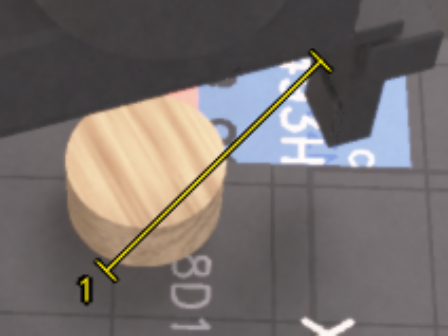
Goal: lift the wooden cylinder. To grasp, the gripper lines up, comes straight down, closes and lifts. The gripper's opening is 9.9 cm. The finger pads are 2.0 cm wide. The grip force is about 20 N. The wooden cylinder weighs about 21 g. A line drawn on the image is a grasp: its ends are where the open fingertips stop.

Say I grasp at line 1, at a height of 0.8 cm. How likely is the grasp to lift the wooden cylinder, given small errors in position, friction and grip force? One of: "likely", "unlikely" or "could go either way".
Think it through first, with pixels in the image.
Open fingertips: (106, 270) and (320, 61)
Way in: clear.
The fingers overlap it by 1.4 cm from their tips.
Width at the pads: 4.4 cm
Once gripped, the pads press on it about 5° from head-on.
Weight: about 21 g
Center of mass: (144, 180), 1.1 cm horizontally from the middle of where it's gripped
The pads can hold that.
Answer: likely
